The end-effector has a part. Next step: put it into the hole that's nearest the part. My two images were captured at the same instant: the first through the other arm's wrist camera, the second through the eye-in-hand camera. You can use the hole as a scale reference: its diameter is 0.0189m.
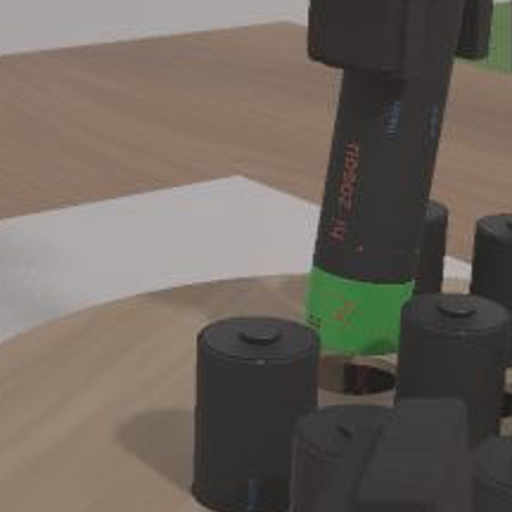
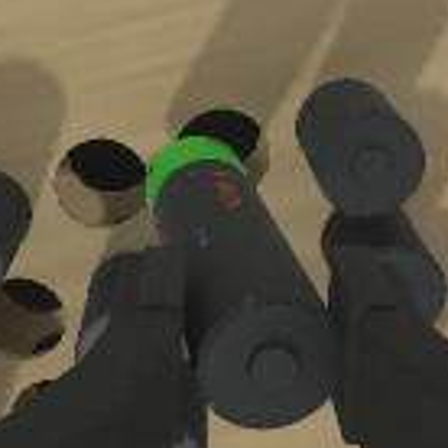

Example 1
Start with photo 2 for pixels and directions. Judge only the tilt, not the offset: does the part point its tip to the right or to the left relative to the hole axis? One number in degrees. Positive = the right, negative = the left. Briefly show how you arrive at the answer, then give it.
Tip at (194, 182)
50 mm back along its center line: (247, 307)
If it were straight, that would be at (197, 298)
The difference has a component of 48.9 px to the right
At about 7.5 px/mm, that's 48.9 / 7.5 = 6.5 mm
Its tail end leans asin(6.5 / 50) = 7° that way, so its tip points to the left
Answer: -7

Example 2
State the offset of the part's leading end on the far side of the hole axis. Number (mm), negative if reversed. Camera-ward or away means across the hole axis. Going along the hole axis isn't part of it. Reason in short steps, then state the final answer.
Photo 2: tip at (194, 182), hole at (221, 156)
Photo 1: tip at (352, 340), hole at (353, 374)
Let g be the gap along the axis, d the offset away from photo 2's camera, and s the offset to the right in photo 2
s ≈ -5.5 mm
In photo 2 it looks 4.3 mm out along the axis: 0.28 g + 0.96 d + 0.05 s = 4.3
In photo 1 it looks 6.1 mm out along the axis: 0.91 g - 0.18 d + 0.36 s = 6.1
Solving: g = 9.3 mm, d = 2.1 mm
Answer: +2.1

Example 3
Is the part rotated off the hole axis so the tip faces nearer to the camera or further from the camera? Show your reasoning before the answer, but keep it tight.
If it were straight, the part would be seen about 18° from end-on
It's seen about 21° from end-on
Its tail end leans 21 - 18 = 3° further from the camera, so its tip points nearer to the camera
Answer: Nearer

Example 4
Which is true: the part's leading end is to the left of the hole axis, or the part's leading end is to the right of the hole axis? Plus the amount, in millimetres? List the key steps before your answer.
Tip at (194, 182), hole at (221, 156)
Gap along the axis ≈ 9.3 mm
Pushed straight in, it lands at (194, 168)
Its miss has a component of 28.1 px to the left
Scale that way ≈ 5.12 px/mm
Offset = 28.1 / 5.12 = 5.5 mm
Answer: Left, 5.5 mm
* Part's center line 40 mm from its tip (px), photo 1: (388, 124)
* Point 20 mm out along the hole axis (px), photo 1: (359, 273)
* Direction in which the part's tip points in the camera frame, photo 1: [-0.21, 0.95, 0.24]
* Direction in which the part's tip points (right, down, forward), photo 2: [-0.13, -0.35, 0.93]
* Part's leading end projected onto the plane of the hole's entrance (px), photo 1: (348, 386)
